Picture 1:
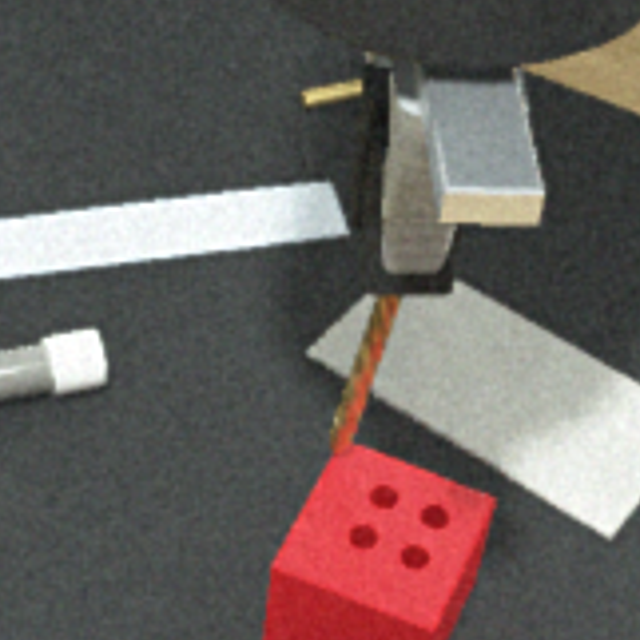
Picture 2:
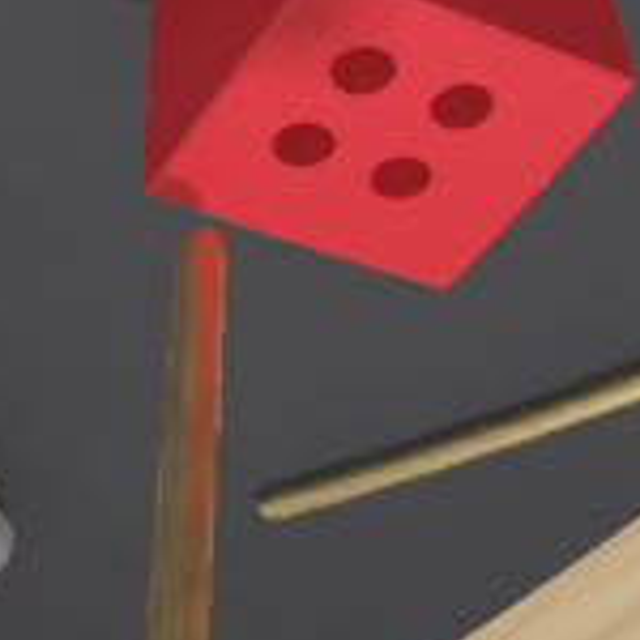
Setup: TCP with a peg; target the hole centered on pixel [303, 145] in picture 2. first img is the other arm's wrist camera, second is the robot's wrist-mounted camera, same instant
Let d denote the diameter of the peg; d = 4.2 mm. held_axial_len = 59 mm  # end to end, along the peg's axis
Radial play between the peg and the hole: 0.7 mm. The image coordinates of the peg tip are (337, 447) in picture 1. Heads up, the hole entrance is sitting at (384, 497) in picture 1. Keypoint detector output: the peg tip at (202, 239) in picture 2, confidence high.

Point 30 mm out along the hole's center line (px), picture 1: (403, 386)
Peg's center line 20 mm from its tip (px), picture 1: (364, 369)
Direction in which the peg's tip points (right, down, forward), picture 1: [-0.13, 0.66, 0.74]
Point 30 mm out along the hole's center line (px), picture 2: (324, 435)
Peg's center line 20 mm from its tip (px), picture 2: (192, 403)
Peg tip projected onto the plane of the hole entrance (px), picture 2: (202, 208)
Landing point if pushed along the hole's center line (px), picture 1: (335, 459)

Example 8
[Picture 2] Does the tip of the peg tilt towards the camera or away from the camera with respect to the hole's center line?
Away

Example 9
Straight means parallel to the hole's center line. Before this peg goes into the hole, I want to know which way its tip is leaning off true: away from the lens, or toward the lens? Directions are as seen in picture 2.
Away from the lens

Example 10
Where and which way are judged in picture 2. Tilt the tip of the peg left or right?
Left

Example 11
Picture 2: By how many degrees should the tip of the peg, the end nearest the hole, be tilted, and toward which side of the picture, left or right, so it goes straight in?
2° to the left

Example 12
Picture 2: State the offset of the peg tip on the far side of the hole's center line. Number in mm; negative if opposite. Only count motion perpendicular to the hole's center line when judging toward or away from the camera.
+7.6

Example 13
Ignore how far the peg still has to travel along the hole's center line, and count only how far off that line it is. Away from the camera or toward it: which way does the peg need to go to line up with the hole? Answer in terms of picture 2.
toward

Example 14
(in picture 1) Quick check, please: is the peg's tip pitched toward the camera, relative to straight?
Yes

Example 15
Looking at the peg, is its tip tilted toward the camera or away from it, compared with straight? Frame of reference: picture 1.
toward
